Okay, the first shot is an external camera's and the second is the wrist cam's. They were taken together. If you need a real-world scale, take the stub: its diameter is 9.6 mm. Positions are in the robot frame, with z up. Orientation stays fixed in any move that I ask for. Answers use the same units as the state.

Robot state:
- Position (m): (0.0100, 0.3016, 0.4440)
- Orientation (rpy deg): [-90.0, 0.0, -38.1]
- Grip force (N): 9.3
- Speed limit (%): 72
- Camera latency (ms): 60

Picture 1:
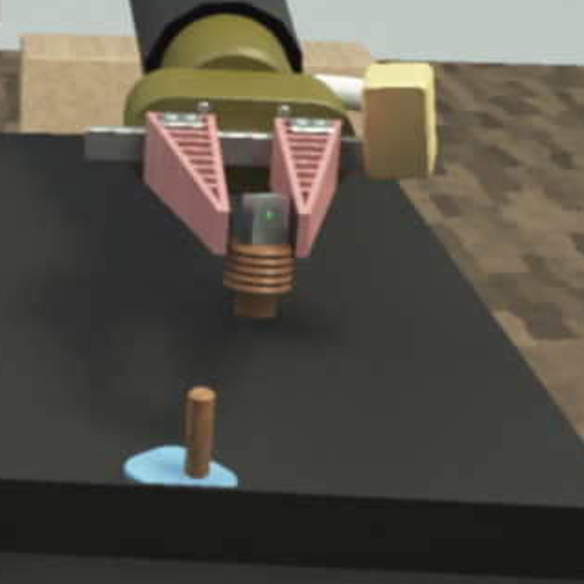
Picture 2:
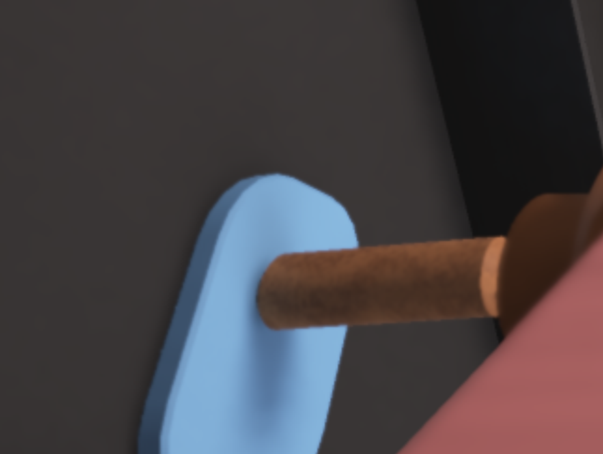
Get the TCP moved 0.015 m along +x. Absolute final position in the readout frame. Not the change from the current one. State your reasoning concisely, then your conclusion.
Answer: Now at (0.0100, 0.3016, 0.4440)
Move by (0.0150, 0.0000, 0.0000)
x: 0.0100 + 0.0150 = 0.0250
y: 0.3016 + 0.0000 = 0.3016
z: 0.4440 + 0.0000 = 0.4440
=> (0.0250, 0.3016, 0.4440)
